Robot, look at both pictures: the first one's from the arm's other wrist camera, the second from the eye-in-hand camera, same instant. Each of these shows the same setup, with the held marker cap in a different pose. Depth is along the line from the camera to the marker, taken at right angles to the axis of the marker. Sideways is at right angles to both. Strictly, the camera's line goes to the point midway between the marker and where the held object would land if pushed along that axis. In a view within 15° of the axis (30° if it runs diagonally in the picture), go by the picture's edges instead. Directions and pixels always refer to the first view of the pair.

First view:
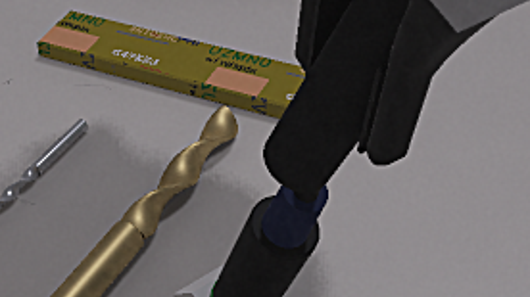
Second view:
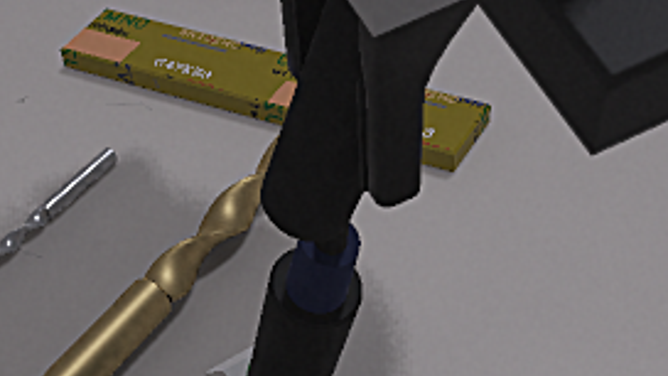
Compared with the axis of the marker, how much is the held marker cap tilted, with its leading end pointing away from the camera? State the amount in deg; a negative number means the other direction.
-4.7
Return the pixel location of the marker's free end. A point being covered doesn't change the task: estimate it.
(321, 164)
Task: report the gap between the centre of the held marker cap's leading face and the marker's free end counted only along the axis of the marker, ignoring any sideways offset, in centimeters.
0.18 cm

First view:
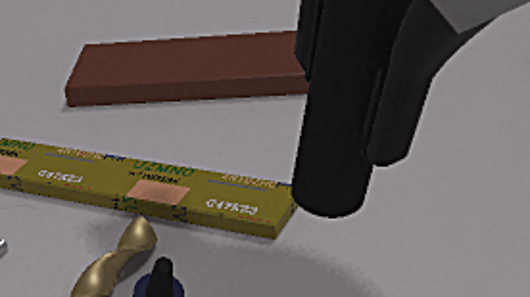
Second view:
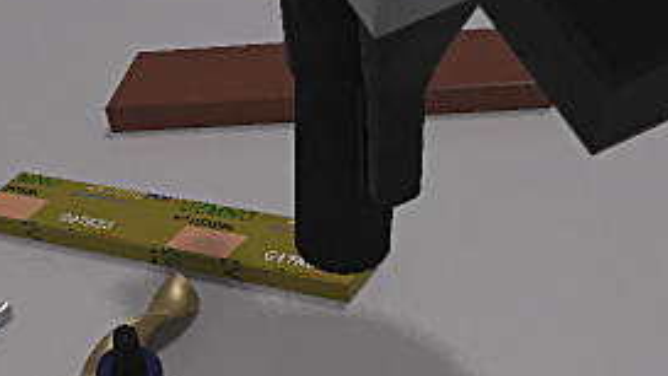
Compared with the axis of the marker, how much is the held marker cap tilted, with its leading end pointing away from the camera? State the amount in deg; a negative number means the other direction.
-8.3
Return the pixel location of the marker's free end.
(163, 264)
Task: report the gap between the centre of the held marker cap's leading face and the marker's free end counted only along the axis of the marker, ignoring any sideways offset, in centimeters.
0.34 cm

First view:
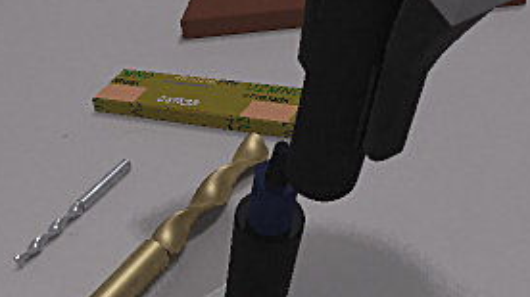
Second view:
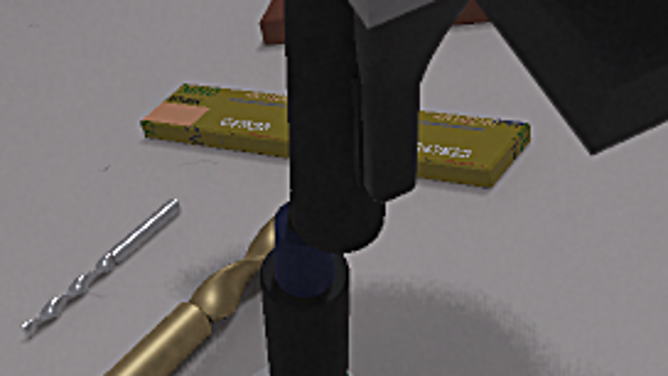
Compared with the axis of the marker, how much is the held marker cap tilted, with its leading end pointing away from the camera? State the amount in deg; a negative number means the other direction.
+1.5
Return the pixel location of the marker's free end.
(282, 147)
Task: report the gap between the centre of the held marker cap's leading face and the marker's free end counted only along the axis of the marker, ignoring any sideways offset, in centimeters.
0.73 cm

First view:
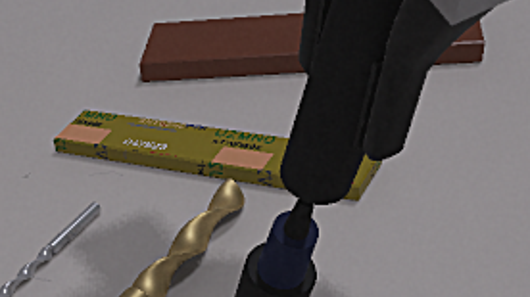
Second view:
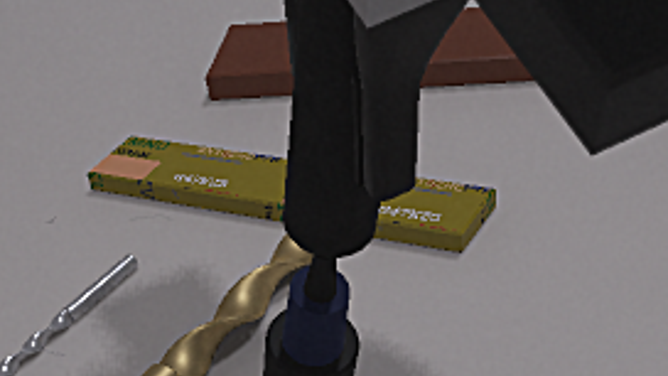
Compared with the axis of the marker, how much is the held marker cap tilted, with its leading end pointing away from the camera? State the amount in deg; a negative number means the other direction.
0.0
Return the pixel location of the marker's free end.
(306, 200)
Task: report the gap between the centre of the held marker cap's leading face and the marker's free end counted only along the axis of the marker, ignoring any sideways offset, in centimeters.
0.61 cm
